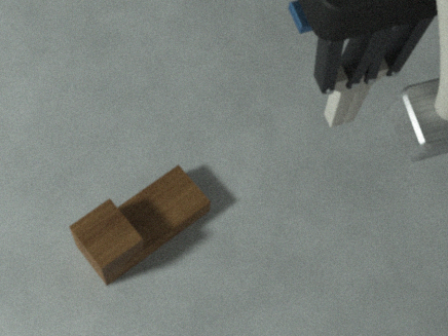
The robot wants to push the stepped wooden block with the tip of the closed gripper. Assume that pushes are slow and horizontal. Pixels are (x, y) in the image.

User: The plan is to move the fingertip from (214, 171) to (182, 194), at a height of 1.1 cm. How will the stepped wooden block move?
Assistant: It slides along with almost no turn.
